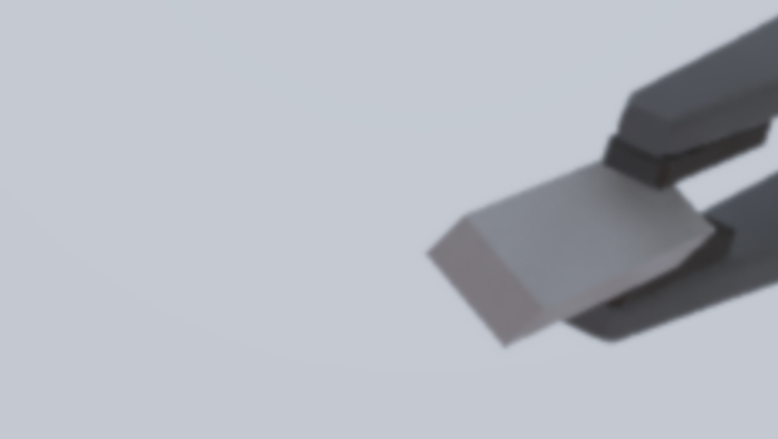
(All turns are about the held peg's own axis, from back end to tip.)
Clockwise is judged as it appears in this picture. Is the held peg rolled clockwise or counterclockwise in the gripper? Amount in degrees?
26° clockwise
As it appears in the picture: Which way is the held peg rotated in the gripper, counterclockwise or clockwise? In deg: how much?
26° clockwise
